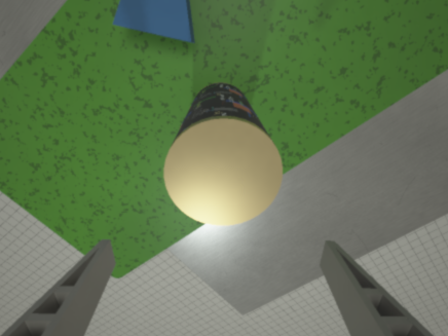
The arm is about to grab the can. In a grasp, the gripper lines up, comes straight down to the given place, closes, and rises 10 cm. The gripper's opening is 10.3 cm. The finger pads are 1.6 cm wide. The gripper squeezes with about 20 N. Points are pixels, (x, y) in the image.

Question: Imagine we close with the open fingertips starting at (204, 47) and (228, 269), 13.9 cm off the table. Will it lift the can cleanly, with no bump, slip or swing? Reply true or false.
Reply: false
